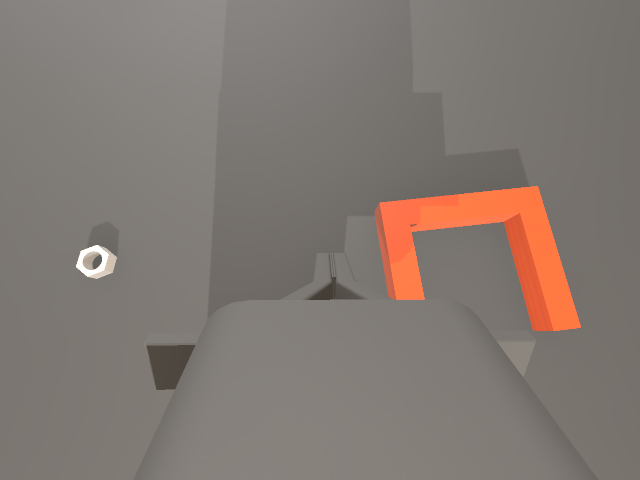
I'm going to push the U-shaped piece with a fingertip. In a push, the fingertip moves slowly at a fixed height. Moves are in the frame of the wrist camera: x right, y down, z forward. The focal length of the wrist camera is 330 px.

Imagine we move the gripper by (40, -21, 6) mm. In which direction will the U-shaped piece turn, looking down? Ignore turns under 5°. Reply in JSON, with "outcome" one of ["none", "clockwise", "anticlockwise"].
{"outcome": "clockwise"}

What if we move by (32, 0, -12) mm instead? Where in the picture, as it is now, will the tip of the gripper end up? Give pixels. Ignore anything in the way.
(393, 267)
